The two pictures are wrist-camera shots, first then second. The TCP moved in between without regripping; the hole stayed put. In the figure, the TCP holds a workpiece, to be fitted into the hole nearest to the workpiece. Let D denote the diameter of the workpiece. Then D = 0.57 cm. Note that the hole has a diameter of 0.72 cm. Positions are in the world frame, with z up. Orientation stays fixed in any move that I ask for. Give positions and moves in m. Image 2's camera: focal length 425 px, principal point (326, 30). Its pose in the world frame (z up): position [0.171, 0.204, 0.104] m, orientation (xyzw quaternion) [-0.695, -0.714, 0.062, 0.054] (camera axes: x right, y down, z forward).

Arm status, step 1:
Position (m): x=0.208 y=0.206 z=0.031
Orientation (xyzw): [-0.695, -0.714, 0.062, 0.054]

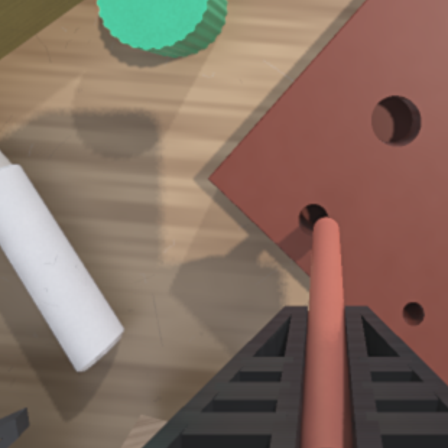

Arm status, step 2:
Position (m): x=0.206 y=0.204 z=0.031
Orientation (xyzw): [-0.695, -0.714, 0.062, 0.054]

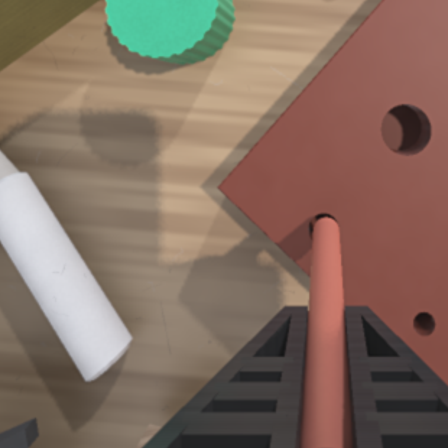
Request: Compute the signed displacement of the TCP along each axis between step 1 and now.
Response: x=-0.002 y=-0.002 z=0.000
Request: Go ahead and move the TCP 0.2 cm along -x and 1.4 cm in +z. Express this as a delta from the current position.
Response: x=-0.002 y=0.000 z=0.014
